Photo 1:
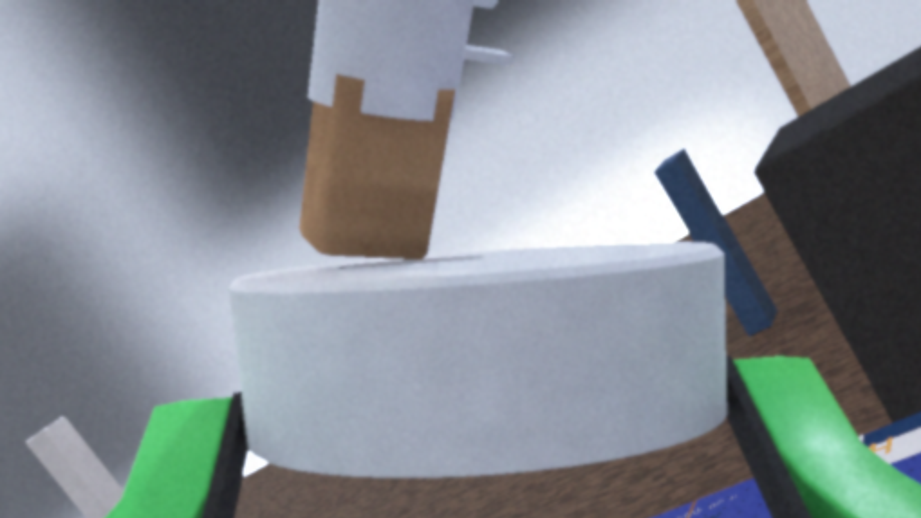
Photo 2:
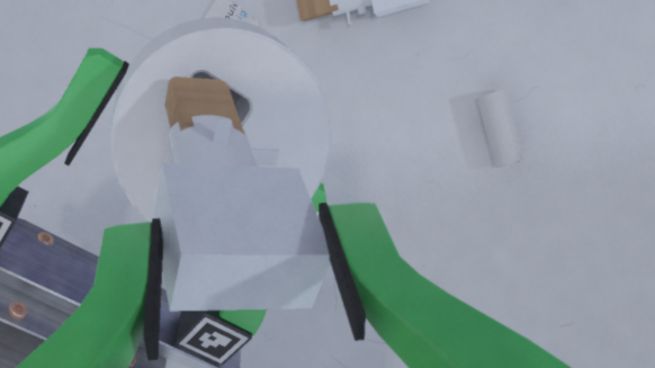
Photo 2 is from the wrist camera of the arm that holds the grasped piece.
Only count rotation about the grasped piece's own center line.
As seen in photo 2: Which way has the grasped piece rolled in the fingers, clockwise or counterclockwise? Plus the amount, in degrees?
clockwise, 15°
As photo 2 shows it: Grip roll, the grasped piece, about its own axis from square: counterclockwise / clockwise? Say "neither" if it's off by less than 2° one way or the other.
clockwise
